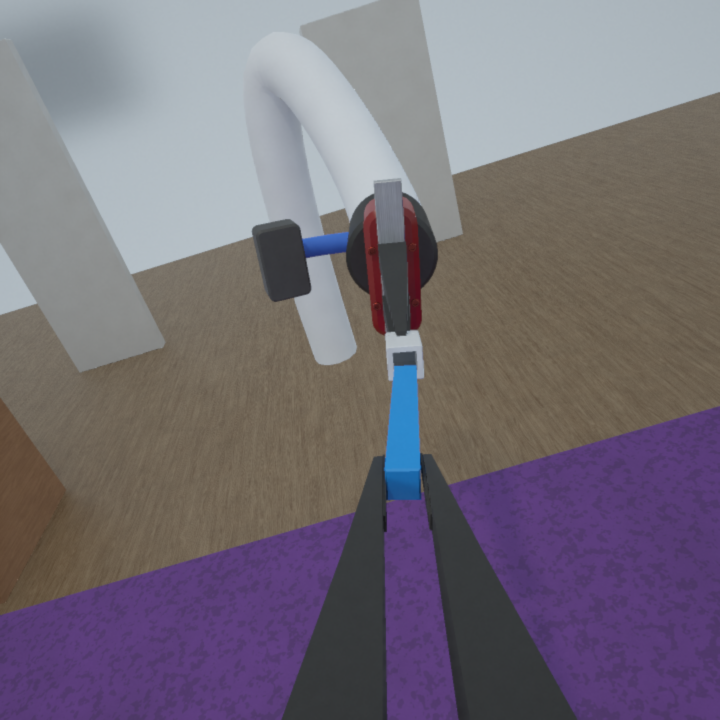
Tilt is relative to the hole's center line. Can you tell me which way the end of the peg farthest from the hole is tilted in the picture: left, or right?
Left

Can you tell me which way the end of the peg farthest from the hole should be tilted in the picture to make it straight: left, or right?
Right

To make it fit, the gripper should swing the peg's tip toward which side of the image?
Left

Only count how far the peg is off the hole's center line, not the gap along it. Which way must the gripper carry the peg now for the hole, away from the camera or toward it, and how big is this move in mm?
Toward the camera, 1.4 mm.
